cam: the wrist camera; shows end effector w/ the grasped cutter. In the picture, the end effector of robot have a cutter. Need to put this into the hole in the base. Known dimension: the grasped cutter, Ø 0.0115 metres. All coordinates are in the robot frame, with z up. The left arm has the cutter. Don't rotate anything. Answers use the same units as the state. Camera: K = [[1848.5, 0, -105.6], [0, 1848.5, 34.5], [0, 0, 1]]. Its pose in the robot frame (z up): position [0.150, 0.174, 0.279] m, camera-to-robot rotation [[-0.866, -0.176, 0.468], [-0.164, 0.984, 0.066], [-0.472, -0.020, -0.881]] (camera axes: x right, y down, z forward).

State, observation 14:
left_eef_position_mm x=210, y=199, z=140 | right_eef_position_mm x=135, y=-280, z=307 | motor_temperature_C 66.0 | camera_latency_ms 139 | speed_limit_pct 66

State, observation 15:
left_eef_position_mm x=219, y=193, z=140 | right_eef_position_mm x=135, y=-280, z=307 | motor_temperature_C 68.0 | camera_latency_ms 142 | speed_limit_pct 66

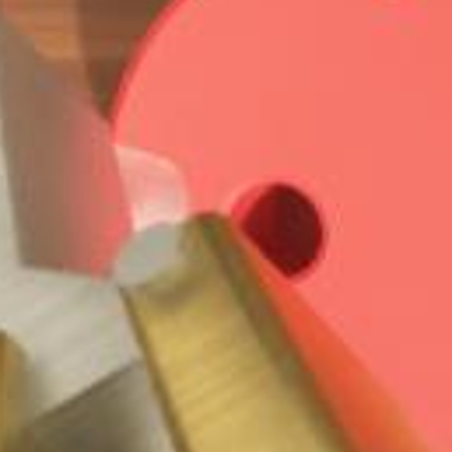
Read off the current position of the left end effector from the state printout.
x=219, y=193, z=140
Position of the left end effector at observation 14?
x=210, y=199, z=140
